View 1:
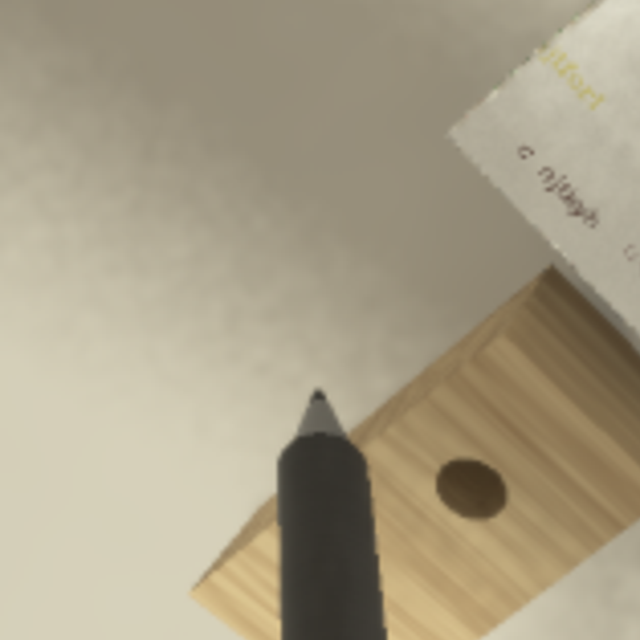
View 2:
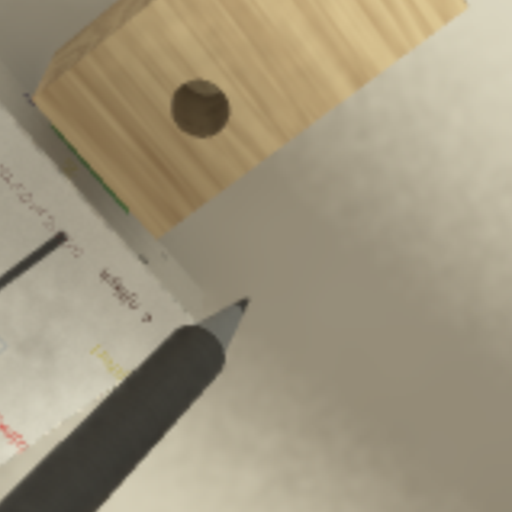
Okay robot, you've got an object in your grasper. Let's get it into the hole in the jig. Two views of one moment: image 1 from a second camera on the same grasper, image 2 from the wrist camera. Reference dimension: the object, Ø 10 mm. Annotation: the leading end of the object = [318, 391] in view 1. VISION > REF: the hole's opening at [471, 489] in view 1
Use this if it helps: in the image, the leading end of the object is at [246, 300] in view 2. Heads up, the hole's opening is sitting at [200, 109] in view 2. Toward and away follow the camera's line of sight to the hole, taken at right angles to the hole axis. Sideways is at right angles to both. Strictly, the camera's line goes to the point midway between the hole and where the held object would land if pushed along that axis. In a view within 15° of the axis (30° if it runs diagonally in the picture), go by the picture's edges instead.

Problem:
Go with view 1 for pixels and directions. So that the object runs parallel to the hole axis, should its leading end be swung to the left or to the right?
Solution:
right
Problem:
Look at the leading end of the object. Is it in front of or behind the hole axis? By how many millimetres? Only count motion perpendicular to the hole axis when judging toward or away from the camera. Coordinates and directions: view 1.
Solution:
14.4 mm in front
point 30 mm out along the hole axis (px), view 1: [410, 589]
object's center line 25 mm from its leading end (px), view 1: [324, 478]
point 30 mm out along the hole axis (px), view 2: [191, 169]
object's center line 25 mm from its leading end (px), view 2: [190, 359]
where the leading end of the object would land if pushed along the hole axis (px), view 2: [249, 246]
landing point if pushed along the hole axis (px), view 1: [376, 325]
